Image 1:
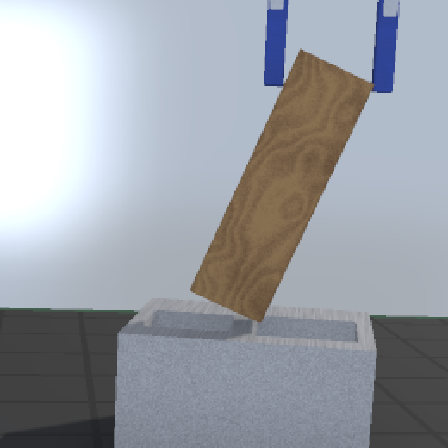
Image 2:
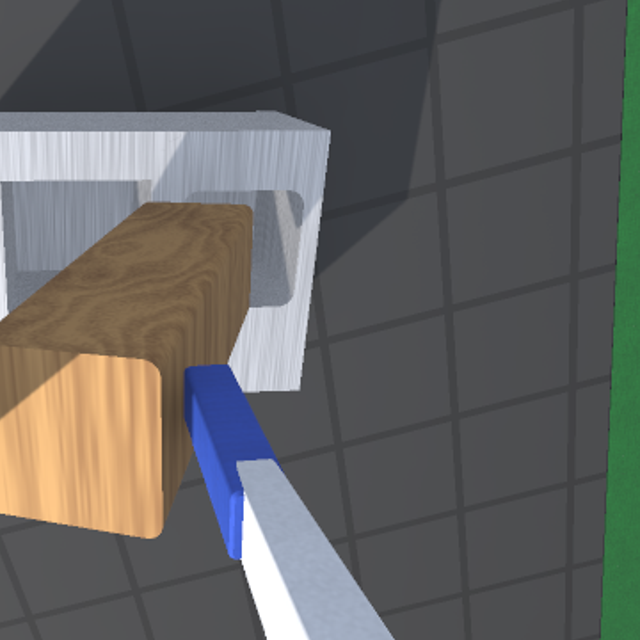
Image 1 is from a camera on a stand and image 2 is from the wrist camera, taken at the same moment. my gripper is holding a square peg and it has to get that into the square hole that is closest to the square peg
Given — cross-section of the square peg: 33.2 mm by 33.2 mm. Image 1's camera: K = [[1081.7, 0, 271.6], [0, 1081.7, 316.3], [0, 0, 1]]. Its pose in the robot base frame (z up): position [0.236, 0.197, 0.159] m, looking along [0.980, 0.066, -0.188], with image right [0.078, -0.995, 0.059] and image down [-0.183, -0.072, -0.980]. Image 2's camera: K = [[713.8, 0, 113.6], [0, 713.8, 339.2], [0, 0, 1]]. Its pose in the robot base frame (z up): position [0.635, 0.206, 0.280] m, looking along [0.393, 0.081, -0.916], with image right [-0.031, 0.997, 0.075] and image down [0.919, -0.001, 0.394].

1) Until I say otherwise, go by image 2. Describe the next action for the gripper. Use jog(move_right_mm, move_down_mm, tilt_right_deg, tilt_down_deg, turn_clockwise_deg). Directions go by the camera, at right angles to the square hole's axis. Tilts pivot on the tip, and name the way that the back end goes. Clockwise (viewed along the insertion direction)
jog(16.1, 1.1, 22, 0, 2)
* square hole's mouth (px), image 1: [189, 320]
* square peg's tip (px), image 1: [227, 300]
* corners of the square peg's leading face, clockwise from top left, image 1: [195, 277], [262, 308], [261, 323], [189, 290]
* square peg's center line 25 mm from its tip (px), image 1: [251, 248]
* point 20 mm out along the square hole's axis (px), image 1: [191, 275]
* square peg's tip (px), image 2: [195, 258]
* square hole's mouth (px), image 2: [240, 251]
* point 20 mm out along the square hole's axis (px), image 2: [256, 270]
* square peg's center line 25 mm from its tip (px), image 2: [176, 284]
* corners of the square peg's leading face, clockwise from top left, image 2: [140, 201], [253, 204], [249, 314], [142, 306]
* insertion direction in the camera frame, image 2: [-0.08, -0.39, 0.92]
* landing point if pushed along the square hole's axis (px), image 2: [189, 248]
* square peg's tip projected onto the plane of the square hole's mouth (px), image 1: [226, 323]
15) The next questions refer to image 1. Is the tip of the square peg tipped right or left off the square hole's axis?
left
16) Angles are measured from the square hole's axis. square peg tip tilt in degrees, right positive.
-21.7
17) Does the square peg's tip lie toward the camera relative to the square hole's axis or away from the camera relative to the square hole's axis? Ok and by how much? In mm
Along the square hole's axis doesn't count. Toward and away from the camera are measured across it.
toward, 2.6 mm
